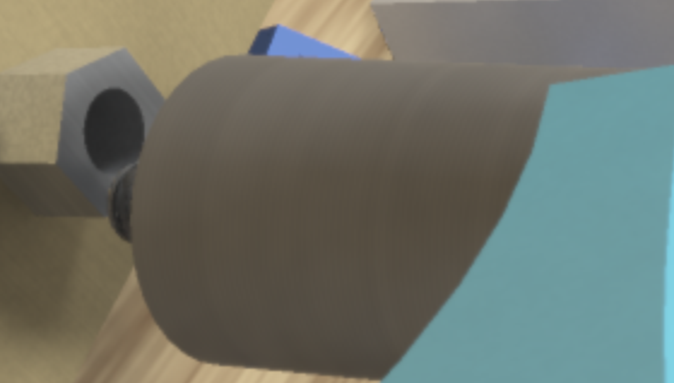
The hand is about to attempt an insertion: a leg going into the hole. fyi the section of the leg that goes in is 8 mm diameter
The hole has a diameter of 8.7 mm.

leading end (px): x=133, y=202
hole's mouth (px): x=114, y=131
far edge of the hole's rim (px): x=144, y=133
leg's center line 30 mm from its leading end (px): x=400, y=220
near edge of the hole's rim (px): x=83, y=130
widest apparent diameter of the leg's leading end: 79 px
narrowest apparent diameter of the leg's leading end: 55 px
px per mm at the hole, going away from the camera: 7.1
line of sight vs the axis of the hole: 50°
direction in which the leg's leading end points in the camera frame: [-0.93, -0.04, 0.36]
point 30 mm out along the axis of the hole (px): x=381, y=133
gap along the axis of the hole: 3.1 mm
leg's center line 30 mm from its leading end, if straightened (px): x=405, y=209
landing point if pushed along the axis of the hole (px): x=107, y=201

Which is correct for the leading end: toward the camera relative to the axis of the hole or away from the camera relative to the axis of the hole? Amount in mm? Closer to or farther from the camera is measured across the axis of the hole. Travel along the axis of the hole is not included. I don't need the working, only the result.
toward, 0.8 mm

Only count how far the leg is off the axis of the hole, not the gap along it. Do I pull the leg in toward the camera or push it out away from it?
Push it out away from the camera, 0.8 mm.

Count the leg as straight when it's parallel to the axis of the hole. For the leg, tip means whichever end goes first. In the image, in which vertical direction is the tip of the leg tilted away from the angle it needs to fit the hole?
Up

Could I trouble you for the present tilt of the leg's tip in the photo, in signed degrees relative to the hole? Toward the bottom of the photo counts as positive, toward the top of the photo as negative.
-2°
